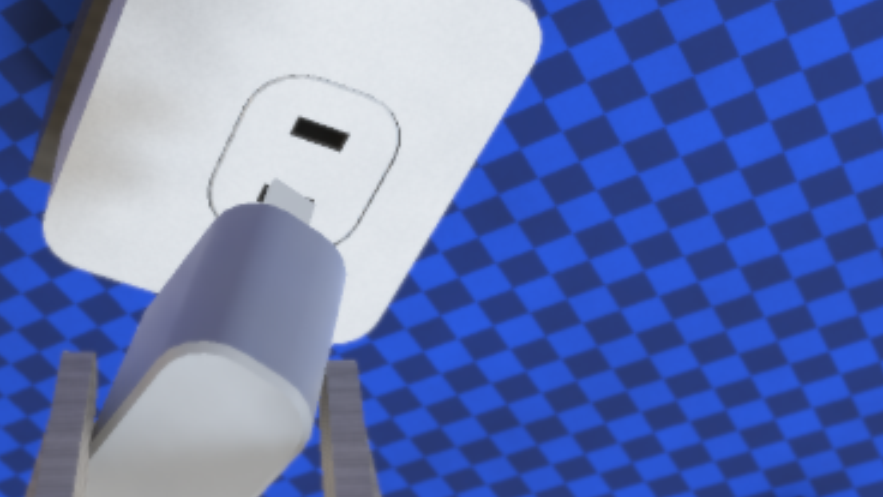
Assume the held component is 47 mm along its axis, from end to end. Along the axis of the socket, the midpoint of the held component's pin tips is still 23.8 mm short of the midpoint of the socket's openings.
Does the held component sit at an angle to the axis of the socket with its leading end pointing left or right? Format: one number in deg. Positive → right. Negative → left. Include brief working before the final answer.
Leading end at (266, 226)
30 mm back along its center line: (220, 360)
If it were straight, that would be at (269, 380)
The difference has a component of 47.5 px left
At about 8.8 px/mm, that's 47.5 / 8.8 = 5.4 mm
Its tail end leans asin(5.4 / 30) = 10° that way, so its leading end points right
=> +10
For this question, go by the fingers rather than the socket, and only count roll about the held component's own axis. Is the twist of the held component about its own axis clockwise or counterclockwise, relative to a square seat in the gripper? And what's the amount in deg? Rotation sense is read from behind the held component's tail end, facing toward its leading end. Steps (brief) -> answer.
Across its leading end, its midline runs from (246, 213) to (286, 239)
Square in the fingers, that would run from (242, 223) to (289, 229)
So it's rolled about 30° clockwise
=> 30° clockwise
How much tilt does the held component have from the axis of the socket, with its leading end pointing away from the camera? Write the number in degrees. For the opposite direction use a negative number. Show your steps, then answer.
Leading end at (266, 226)
30 mm back along its center line: (220, 360)
If it were straight, that would be at (269, 380)
The difference has a component of 18.1 px closer to the camera
At about 6.59 px/mm, that's 18.1 / 6.59 = 2.7 mm
Its tail end leans asin(2.7 / 30) = 5° that way, so its leading end points farther from the camera
=> +5
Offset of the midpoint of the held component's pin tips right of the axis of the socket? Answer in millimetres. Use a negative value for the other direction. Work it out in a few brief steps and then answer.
Leading end at (266, 226), socket at (302, 168)
Gap along the axis ≈ 23.8 mm
Pushed straight in, it lands at (264, 131)
Its miss has a component of 36.4 px left
Scale that way ≈ 6.78 px/mm
Offset = 36.4 / 6.78 = 5.4 mm
=> -5.4
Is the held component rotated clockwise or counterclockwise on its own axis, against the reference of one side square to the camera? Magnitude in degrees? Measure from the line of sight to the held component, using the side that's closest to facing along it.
17° clockwise
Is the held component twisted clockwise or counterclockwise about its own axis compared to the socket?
clockwise
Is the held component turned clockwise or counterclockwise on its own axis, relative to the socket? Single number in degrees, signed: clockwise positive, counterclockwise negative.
+10
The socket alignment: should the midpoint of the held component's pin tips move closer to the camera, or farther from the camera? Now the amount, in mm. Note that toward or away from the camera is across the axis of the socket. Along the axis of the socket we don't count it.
6.7 mm farther
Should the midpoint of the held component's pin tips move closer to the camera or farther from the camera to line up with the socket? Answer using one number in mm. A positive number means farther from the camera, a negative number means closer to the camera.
+6.7
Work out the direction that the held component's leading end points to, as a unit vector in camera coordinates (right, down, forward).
[0.20, -0.52, 0.83]
